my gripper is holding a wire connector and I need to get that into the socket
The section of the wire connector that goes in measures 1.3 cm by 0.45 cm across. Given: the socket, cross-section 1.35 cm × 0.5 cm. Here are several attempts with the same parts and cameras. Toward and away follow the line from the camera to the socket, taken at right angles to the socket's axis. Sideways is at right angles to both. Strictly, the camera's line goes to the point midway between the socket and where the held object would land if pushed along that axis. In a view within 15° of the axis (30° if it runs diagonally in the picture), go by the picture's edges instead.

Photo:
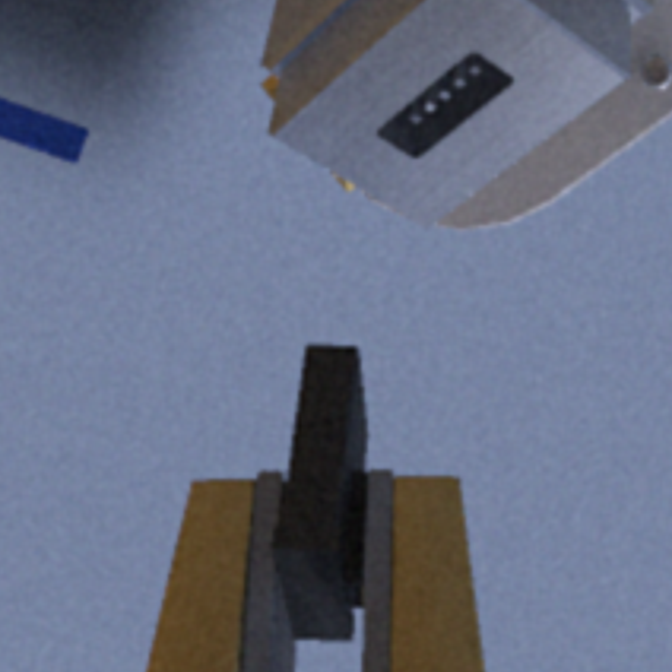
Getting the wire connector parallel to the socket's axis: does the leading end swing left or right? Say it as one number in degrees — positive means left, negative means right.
0.0
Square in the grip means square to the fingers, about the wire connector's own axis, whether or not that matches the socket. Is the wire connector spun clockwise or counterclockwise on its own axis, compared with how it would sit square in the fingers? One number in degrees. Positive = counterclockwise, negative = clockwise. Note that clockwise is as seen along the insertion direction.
+0.1
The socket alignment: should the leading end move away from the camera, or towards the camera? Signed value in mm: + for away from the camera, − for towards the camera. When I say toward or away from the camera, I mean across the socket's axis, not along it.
-12.9
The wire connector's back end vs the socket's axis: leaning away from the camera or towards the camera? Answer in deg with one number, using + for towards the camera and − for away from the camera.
0.0

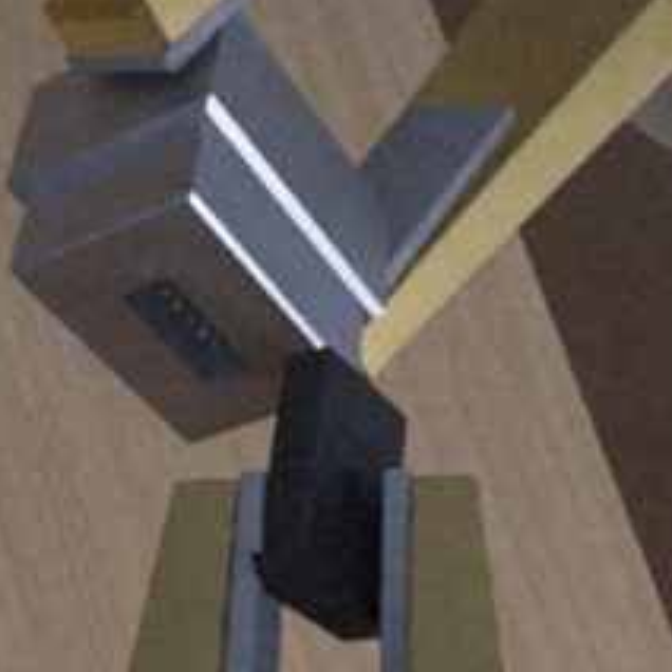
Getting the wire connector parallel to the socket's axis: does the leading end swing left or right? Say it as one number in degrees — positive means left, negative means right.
+3.9
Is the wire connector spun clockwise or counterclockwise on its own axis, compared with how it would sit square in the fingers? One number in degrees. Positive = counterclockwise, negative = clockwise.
+27.4
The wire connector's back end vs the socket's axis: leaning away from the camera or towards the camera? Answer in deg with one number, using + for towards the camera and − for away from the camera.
-10.4

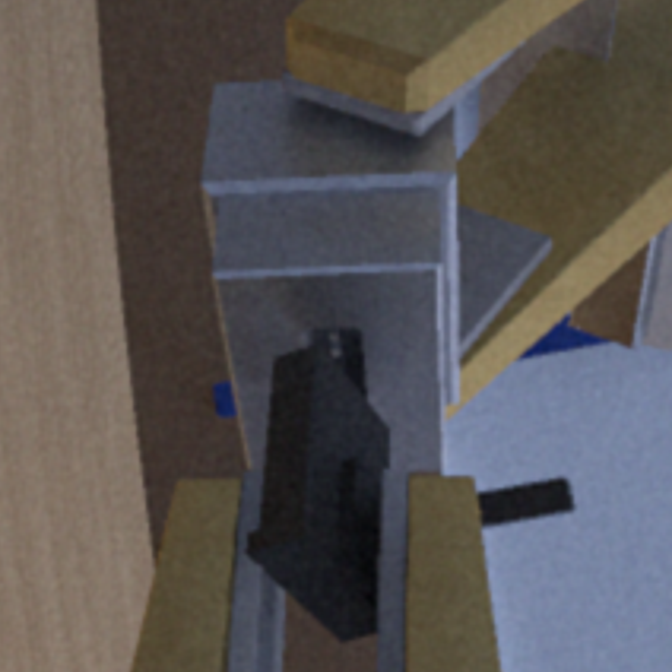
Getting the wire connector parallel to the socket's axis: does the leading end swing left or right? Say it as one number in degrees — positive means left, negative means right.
+1.7
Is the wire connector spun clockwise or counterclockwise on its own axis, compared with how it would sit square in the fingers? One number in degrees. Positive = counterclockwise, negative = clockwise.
+24.9
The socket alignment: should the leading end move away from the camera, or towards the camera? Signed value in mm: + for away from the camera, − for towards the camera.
+2.2
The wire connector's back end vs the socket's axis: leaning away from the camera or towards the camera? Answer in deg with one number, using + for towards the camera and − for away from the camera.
-1.3

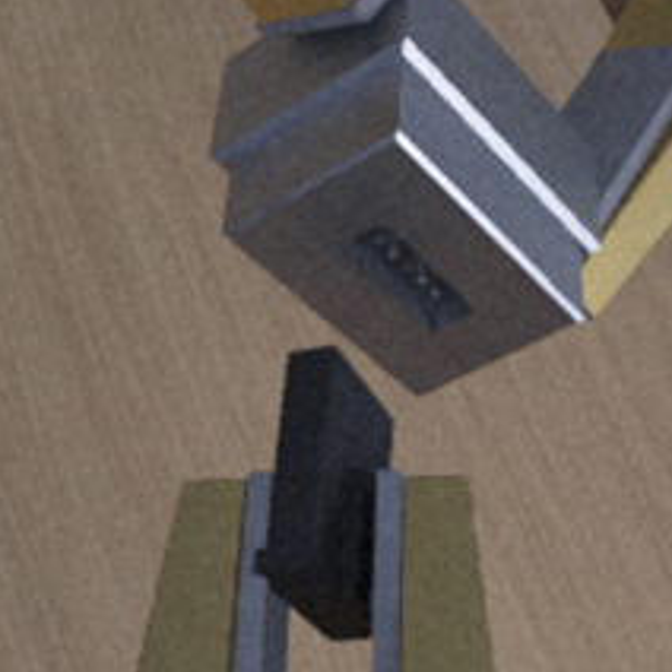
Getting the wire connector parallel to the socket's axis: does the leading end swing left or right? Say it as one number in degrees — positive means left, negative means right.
+2.6
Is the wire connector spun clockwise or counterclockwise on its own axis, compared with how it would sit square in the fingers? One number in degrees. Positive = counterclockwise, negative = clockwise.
+19.0
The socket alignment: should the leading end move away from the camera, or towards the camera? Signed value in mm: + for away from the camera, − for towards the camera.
-3.7
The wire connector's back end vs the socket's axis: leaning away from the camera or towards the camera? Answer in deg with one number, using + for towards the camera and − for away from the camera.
-9.6

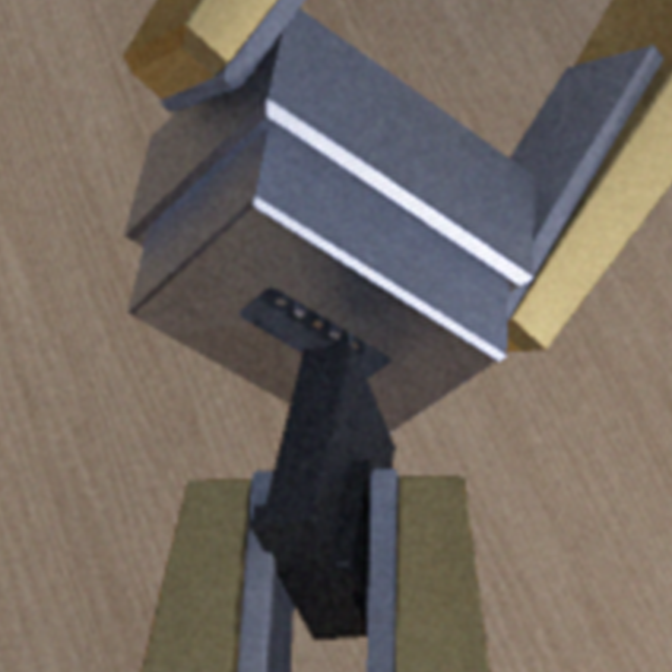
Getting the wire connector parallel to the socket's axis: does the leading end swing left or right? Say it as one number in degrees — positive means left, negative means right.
+4.5
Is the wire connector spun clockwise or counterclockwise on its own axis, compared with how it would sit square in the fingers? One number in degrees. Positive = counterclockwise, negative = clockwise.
+14.1
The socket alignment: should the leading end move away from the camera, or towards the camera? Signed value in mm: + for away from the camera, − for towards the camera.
-2.4
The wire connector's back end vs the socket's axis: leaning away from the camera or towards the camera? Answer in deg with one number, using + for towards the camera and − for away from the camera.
+4.9

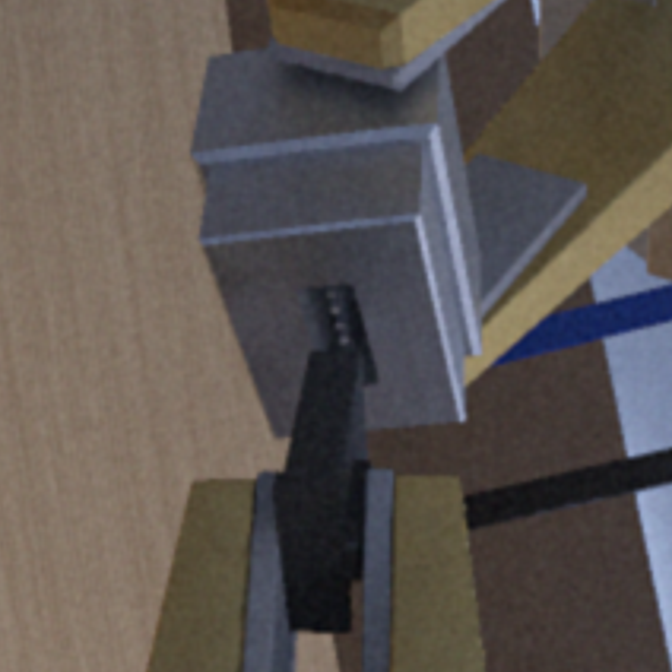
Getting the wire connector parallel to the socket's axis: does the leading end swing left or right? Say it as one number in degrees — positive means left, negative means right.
+4.4
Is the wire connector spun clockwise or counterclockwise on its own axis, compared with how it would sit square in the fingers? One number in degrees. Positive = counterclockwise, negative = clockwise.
-0.4
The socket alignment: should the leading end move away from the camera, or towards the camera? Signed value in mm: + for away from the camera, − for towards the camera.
-1.9
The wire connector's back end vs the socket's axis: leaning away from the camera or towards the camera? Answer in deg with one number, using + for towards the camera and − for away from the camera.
+15.2

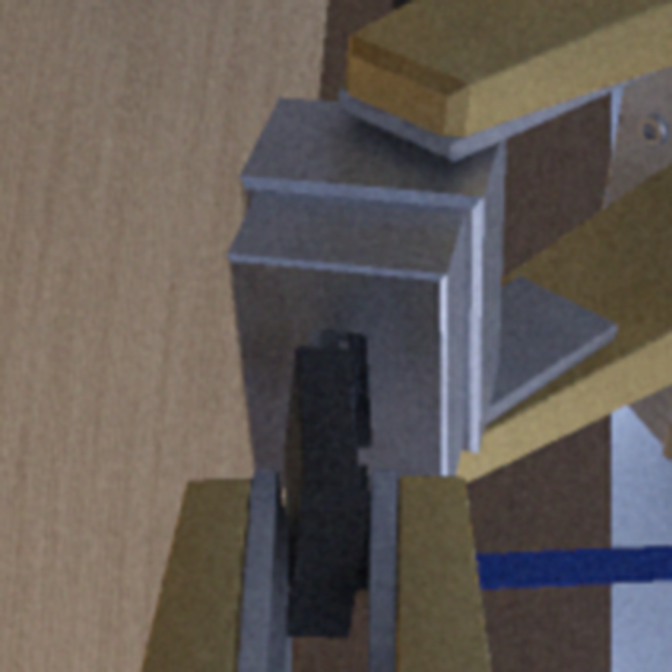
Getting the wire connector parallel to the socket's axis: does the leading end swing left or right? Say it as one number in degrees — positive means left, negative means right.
-15.0
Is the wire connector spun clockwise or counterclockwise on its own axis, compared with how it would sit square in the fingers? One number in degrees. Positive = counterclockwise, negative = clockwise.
-9.9
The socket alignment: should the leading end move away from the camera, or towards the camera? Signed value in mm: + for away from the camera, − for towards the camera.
+1.0

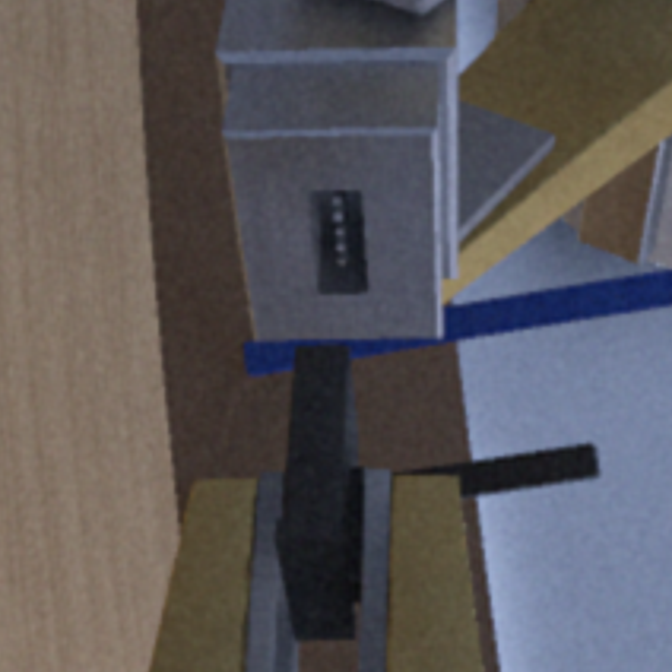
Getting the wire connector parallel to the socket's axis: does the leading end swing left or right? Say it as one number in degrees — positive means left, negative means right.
0.0
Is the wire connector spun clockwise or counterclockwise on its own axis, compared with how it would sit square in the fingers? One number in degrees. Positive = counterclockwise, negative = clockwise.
0.0
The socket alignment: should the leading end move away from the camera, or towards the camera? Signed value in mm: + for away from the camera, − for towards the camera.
0.0
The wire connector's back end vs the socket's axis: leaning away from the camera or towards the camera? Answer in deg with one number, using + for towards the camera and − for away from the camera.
0.0
